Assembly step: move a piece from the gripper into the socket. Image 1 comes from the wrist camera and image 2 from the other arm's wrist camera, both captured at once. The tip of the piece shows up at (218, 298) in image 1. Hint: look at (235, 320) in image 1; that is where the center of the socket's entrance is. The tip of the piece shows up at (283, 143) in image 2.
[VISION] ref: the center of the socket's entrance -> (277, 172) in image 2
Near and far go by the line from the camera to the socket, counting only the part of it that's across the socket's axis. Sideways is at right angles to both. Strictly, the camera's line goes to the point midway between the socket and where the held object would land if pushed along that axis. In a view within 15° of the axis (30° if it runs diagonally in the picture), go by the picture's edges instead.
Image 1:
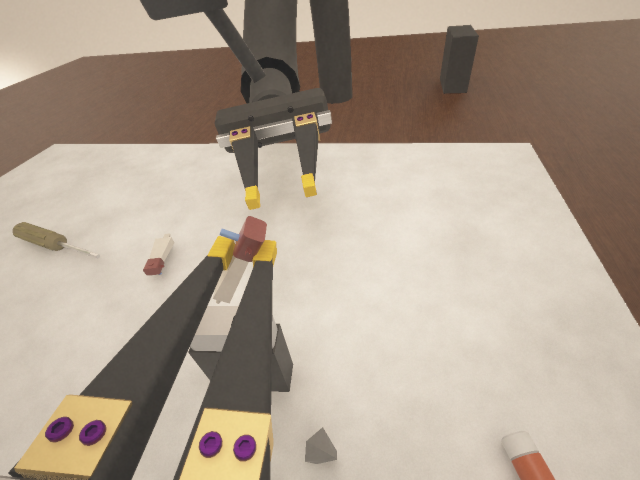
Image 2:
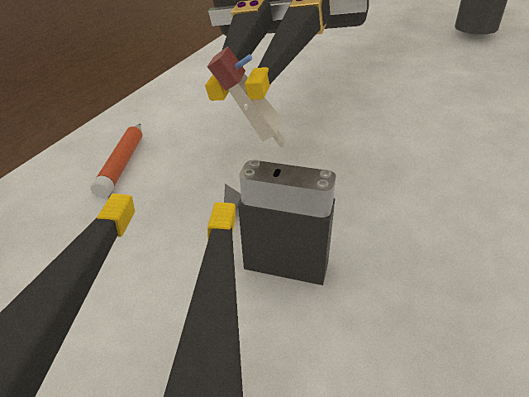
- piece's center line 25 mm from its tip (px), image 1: (234, 268)
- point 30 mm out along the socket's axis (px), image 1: (218, 286)
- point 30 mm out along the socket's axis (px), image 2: (276, 123)
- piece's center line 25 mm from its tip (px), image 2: (253, 104)
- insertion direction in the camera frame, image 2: [0.03, 0.77, 0.63]
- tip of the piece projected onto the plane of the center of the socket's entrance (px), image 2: (282, 174)
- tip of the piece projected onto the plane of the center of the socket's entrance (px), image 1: (229, 319)
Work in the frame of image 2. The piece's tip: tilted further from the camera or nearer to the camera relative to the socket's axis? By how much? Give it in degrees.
4.1° nearer
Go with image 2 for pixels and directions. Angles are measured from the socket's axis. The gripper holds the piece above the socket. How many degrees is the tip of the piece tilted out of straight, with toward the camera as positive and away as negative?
+4.1°
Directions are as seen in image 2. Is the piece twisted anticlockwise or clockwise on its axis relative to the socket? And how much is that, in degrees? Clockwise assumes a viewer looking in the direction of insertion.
5.8° anticlockwise
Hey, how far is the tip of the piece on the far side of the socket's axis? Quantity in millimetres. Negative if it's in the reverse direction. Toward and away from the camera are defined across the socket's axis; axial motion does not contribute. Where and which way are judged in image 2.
-1.6
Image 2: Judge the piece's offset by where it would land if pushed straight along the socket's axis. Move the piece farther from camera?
Yes
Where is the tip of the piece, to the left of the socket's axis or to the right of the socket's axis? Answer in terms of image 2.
right
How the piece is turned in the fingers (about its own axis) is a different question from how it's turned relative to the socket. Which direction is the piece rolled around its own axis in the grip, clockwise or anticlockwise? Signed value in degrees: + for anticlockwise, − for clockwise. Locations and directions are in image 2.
7.2
